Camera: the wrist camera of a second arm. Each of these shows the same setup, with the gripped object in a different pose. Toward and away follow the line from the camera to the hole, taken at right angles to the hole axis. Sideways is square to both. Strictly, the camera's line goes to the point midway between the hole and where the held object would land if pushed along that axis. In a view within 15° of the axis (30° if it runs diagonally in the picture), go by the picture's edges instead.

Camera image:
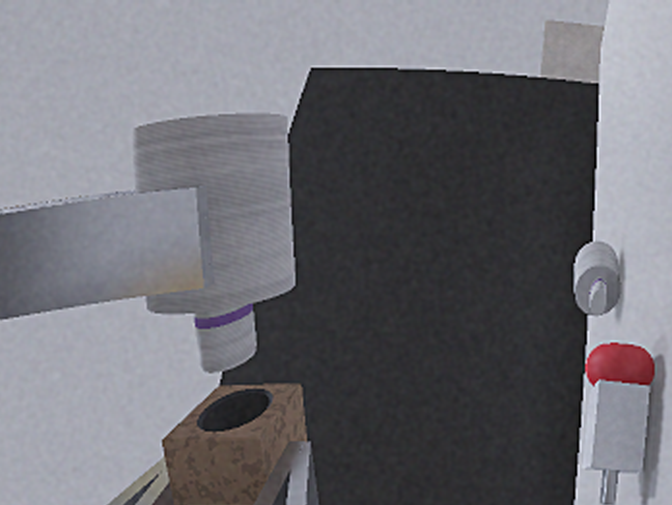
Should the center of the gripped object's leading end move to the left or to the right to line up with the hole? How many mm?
0.0 mm
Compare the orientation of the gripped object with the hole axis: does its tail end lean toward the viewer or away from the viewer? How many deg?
0.0°
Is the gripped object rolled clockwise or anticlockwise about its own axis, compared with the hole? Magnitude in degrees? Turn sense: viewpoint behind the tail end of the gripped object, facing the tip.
0.0°
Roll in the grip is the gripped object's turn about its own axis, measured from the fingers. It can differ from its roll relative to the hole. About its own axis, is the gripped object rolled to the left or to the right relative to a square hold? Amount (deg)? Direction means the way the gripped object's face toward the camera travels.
0.0°
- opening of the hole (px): (236, 408)

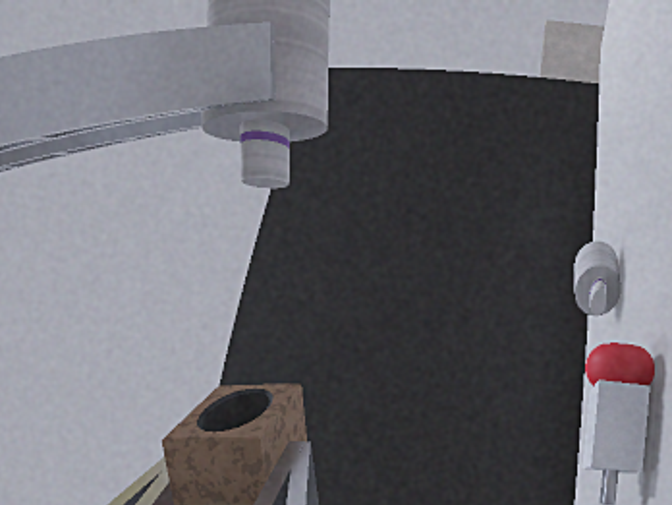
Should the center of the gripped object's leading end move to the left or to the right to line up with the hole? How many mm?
10.9 mm left
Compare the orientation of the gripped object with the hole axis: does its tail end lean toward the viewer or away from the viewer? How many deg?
8.7° away
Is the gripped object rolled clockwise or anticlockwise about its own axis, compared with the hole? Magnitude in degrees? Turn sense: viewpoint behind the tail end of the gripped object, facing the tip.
1.4° clockwise
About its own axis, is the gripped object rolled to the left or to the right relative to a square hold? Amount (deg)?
6.5° left
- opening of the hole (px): (236, 408)

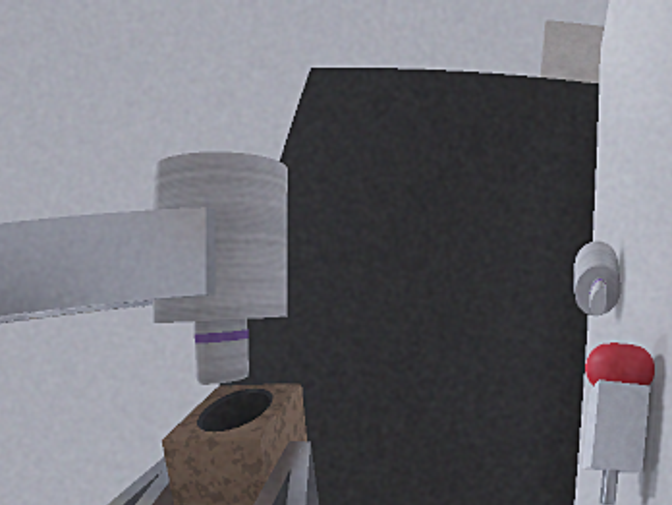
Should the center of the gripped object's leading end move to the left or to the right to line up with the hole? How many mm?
1.8 mm right
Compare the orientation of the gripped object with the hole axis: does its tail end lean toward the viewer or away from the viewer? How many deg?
10.4° away
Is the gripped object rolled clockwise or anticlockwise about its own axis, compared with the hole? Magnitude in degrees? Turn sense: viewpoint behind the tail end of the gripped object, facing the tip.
0.0°
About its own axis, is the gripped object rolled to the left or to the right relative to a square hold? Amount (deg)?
0.0°
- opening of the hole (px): (236, 408)

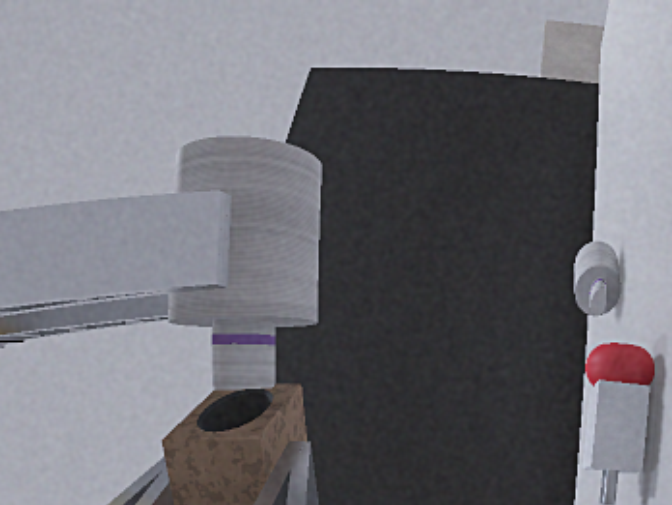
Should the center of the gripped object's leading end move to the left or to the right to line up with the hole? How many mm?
2.3 mm left
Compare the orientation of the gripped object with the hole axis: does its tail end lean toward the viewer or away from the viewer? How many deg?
15.4° away
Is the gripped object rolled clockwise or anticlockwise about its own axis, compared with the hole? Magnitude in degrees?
7.5° clockwise
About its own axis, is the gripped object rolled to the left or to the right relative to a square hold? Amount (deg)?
0.0°
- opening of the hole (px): (236, 408)

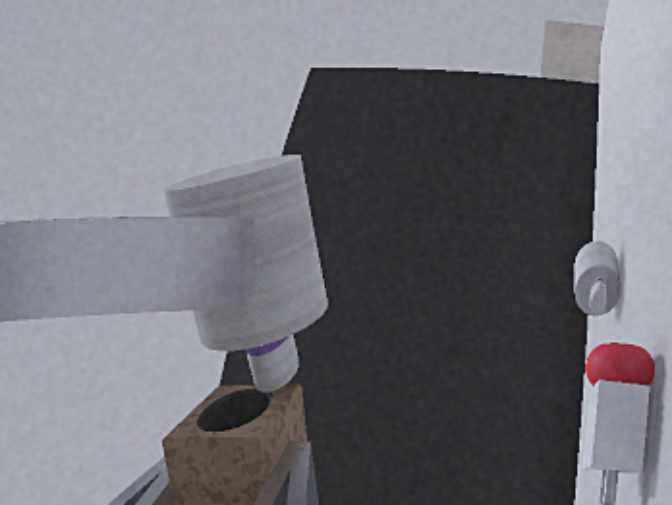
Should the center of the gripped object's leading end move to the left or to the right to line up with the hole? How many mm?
9.9 mm left
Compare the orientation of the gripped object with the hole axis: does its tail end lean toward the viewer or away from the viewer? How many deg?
4.4° toward
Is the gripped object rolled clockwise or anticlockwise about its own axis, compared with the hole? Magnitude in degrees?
3.6° anticlockwise
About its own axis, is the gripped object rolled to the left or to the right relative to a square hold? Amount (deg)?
0.2° left
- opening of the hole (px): (236, 408)

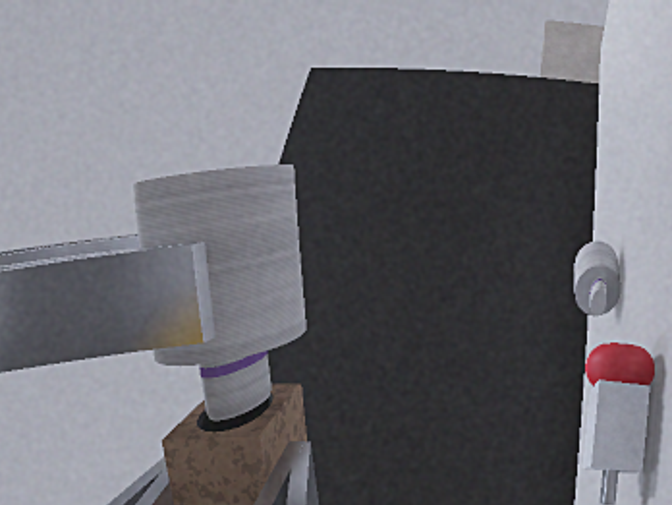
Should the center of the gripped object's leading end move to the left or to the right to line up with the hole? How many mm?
1.1 mm left
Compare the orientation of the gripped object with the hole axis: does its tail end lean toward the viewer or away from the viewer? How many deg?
1.6° away
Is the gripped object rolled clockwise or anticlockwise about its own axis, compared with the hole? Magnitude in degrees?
11.3° clockwise
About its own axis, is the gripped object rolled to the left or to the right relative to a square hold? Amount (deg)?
6.6° left
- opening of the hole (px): (236, 408)

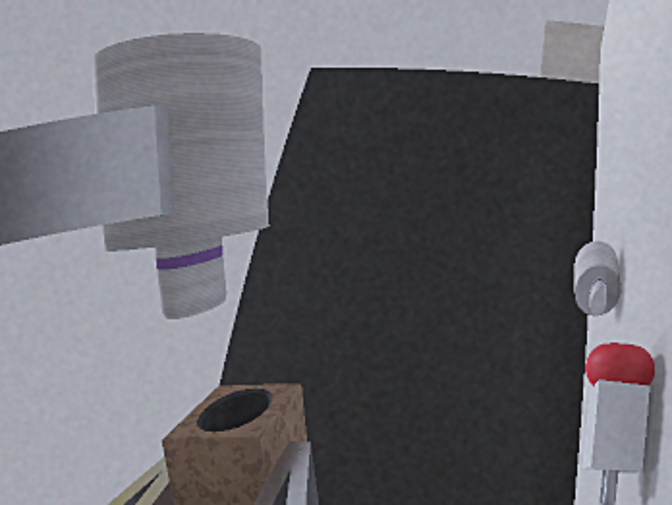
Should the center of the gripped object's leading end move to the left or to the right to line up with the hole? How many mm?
5.3 mm right
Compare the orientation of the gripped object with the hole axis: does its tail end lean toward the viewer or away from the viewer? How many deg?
0.9° away
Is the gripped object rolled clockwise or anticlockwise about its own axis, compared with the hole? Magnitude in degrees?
0.0°
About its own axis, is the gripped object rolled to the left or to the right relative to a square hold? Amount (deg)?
0.0°
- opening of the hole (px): (236, 408)

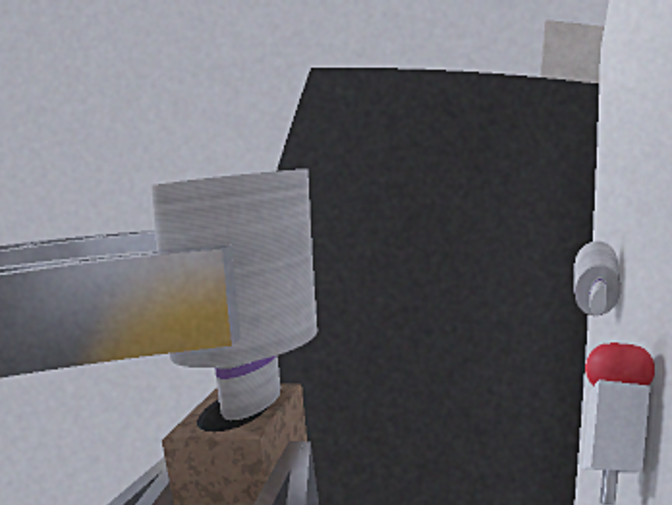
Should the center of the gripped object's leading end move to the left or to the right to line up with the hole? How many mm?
3.5 mm left
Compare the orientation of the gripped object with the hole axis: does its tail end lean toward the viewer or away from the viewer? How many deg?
0.0°
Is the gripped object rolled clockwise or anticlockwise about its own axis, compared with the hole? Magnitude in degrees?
7.6° clockwise
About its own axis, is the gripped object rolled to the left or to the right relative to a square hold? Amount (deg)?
7.6° left
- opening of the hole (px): (236, 408)
